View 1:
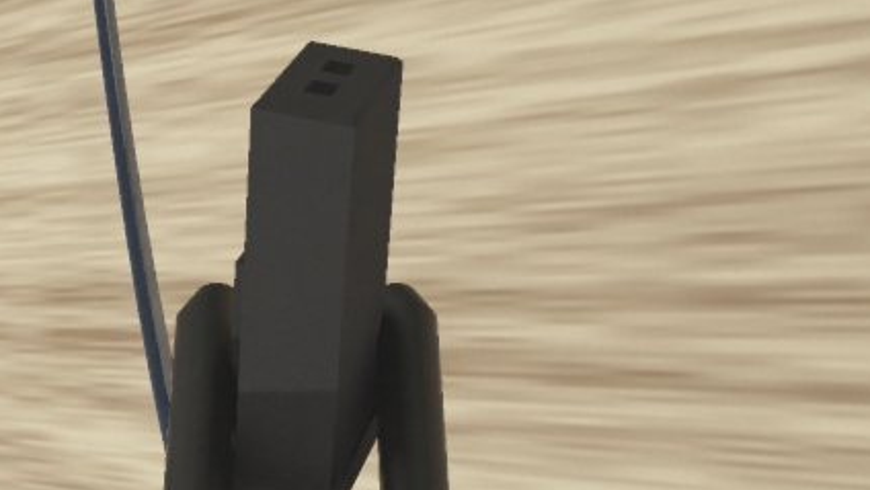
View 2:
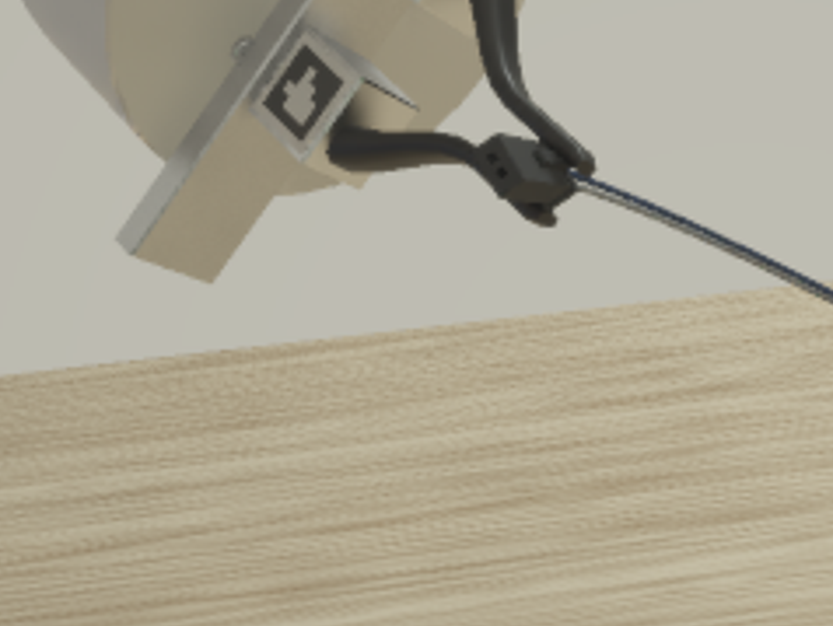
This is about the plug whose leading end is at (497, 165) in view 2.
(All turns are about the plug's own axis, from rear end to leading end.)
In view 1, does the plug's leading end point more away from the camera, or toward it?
Toward

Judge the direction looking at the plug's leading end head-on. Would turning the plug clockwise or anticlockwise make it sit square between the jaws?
Anticlockwise
